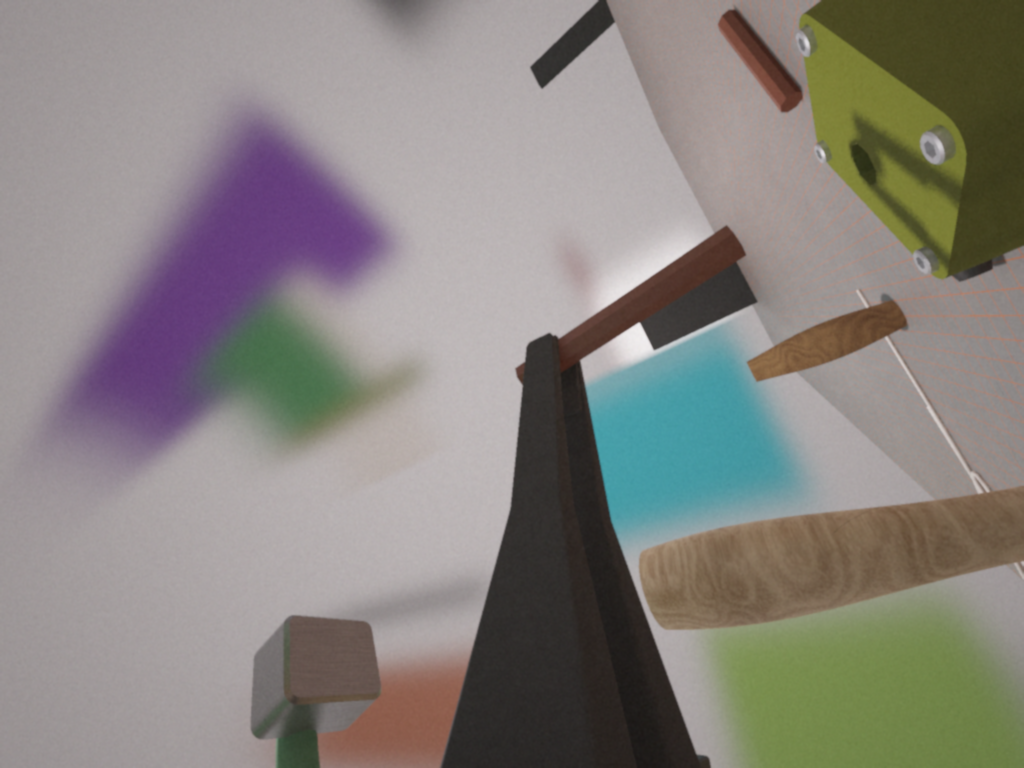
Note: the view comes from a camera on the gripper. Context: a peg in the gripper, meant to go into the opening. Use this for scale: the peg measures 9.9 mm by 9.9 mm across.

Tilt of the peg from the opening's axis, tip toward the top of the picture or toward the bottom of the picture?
up

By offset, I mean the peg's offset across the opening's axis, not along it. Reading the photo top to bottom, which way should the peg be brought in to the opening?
Toward the top

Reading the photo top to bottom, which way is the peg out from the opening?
Toward the bottom

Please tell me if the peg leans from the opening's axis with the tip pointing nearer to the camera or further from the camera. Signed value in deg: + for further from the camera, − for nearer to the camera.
4.0

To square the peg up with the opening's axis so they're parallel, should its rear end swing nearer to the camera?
no
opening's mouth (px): (863, 165)
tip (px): (735, 240)
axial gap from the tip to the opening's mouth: 30.2 mm
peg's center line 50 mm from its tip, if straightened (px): (580, 326)
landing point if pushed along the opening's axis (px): (865, 168)
